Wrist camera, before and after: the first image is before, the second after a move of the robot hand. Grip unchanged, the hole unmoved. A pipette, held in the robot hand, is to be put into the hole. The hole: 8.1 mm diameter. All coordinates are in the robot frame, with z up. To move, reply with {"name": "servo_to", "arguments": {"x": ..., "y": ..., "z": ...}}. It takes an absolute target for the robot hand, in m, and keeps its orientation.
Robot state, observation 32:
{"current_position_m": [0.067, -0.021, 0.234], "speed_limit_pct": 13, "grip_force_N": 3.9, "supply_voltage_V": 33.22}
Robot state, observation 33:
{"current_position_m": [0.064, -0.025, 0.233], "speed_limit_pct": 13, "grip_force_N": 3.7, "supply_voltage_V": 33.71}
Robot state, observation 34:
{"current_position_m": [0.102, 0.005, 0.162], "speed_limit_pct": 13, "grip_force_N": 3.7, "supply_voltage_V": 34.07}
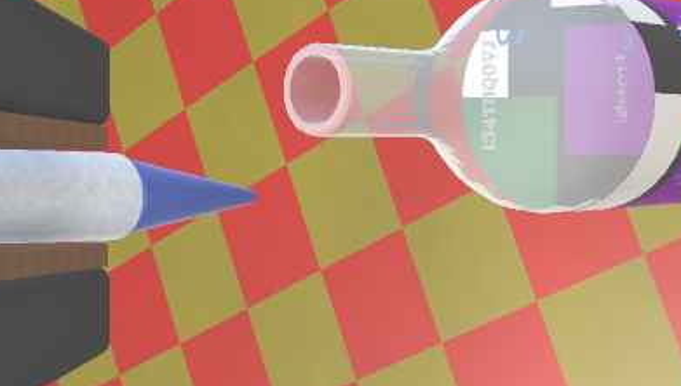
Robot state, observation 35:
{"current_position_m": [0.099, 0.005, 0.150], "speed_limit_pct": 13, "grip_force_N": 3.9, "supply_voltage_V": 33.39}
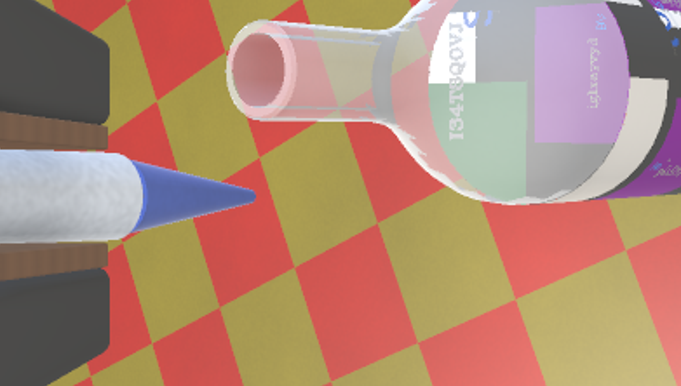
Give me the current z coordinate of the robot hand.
0.150
